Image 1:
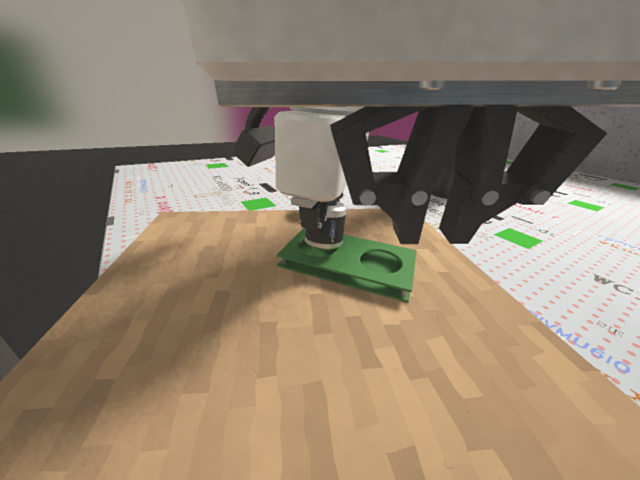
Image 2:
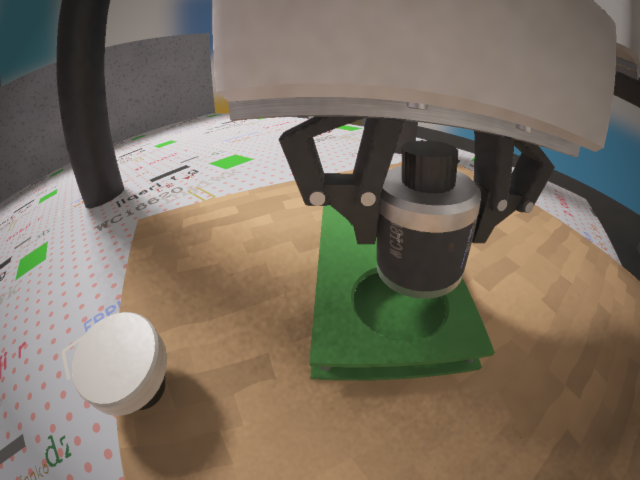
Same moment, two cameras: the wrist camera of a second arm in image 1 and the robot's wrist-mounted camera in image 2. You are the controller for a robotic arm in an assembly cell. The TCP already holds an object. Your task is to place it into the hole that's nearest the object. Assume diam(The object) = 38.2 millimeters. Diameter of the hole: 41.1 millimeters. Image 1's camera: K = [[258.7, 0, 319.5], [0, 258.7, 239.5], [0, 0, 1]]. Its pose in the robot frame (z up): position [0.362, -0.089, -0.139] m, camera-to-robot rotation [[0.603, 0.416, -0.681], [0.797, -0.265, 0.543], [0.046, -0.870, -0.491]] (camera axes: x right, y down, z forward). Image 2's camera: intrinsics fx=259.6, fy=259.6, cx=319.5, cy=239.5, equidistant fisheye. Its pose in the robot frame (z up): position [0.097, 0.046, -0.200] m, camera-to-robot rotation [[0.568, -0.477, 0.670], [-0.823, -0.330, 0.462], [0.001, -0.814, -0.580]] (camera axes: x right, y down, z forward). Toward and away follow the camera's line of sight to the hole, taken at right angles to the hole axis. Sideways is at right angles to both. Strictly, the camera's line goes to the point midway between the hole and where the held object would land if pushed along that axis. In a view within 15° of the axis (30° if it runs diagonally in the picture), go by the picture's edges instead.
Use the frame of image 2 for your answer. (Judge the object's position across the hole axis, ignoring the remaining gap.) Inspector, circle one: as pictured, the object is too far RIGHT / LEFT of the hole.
Right
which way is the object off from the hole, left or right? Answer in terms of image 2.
right
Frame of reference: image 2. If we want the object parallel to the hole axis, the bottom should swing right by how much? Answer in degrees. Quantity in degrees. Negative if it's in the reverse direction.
-7
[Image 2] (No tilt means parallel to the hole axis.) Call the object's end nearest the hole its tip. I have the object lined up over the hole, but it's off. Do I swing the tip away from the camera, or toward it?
Toward the camera.
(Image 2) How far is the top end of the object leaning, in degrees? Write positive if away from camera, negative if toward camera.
-5°
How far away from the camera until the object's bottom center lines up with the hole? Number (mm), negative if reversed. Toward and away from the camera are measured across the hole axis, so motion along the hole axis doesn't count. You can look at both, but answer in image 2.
-11.5
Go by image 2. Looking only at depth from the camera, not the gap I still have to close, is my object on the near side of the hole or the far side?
It's on the far side.
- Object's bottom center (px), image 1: (323, 242)
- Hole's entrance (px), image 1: (317, 245)
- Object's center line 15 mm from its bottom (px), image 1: (324, 228)
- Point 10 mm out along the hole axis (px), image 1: (318, 237)
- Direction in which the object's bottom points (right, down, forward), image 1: [-0.08, 0.93, 0.36]
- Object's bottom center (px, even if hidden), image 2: (419, 267)
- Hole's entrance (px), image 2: (401, 298)
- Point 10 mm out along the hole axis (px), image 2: (406, 281)
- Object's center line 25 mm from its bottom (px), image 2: (425, 218)
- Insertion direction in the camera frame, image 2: [0.00, 0.81, 0.58]
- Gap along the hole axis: 9.7 mm
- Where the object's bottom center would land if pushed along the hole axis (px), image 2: (414, 283)
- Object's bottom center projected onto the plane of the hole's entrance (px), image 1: (323, 250)
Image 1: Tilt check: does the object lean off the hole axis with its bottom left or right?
Left
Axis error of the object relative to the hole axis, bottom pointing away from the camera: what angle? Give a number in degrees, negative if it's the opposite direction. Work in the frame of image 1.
-8
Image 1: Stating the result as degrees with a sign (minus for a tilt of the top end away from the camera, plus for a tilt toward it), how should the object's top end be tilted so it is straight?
+8°
